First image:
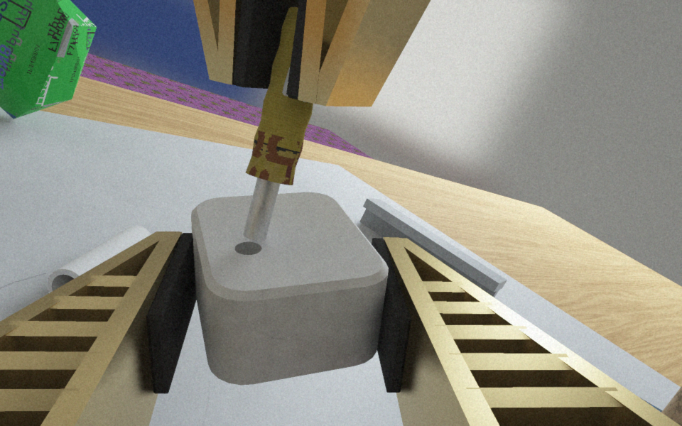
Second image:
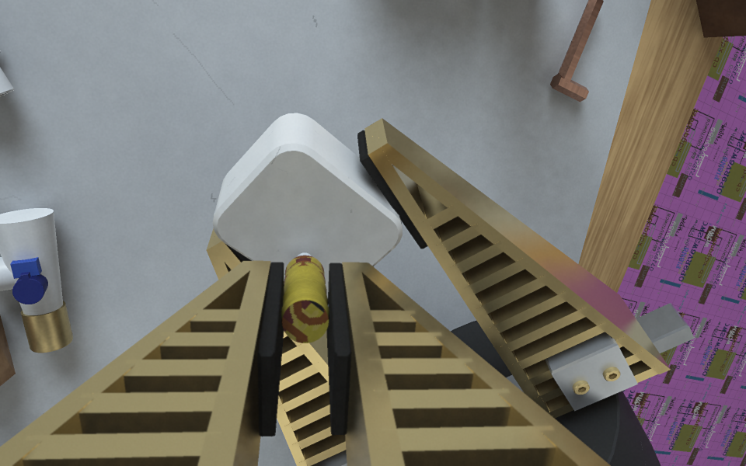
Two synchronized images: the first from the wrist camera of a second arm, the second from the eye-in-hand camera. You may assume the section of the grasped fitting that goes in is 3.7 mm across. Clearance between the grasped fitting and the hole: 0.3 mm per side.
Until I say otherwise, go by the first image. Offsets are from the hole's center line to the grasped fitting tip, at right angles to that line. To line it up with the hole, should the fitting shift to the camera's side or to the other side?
the camera's side
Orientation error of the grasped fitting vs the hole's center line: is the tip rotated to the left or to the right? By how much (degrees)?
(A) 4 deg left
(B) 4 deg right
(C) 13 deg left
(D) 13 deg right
C
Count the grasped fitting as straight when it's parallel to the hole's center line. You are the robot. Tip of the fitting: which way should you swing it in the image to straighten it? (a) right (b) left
a
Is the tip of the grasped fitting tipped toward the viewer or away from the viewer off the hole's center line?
Toward
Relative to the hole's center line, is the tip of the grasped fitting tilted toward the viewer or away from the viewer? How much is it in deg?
16 deg toward
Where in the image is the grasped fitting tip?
[254, 237]
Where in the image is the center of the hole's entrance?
[248, 248]
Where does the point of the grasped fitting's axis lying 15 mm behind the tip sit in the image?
[277, 146]
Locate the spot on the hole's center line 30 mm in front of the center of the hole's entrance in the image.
[249, 53]
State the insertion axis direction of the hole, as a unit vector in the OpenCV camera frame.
[-0.08, 0.90, 0.43]
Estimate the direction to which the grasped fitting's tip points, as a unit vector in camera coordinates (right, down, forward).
[-0.27, 0.96, 0.13]
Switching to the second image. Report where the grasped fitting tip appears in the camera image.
[304, 260]
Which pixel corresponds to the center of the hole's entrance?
[304, 262]
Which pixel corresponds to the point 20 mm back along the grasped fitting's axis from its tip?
[305, 290]
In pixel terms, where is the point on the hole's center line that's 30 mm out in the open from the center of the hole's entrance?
[302, 365]
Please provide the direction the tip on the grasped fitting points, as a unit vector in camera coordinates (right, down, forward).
[-0.12, -0.22, 0.97]
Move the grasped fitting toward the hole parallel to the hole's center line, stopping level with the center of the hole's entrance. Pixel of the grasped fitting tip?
[304, 257]
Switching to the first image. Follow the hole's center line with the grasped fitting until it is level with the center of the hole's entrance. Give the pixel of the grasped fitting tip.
[254, 245]
